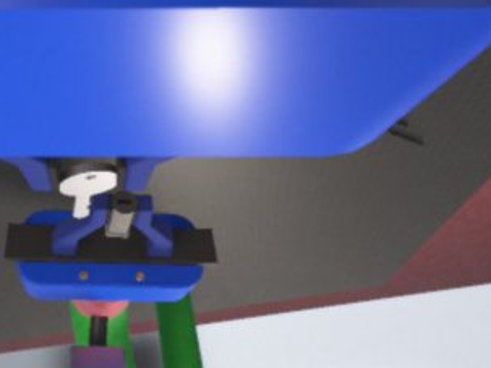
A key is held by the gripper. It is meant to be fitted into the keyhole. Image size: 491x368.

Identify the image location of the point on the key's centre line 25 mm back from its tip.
(85, 195)

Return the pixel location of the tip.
(80, 215)

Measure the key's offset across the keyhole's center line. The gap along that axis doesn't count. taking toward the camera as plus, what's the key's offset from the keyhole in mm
+16.0 mm

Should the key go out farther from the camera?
Yes

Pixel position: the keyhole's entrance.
(124, 202)

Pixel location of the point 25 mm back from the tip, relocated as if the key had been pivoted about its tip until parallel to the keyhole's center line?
(83, 186)

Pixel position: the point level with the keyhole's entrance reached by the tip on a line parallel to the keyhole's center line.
(79, 224)

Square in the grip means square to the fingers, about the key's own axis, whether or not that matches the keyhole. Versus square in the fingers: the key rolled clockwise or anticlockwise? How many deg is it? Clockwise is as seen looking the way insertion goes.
Can't tell exactly from this view: probably between 1° clockwise and 29° anticlockwise. A closer look or another angle would help.

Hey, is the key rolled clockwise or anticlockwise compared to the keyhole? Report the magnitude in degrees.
Can't tell exactly from this view: probably between 1° anticlockwise and 30° anticlockwise. A closer look or another angle would help.

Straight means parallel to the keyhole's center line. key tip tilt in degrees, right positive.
-4

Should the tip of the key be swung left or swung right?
It should be swung right.

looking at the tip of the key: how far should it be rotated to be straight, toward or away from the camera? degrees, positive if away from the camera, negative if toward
-8°
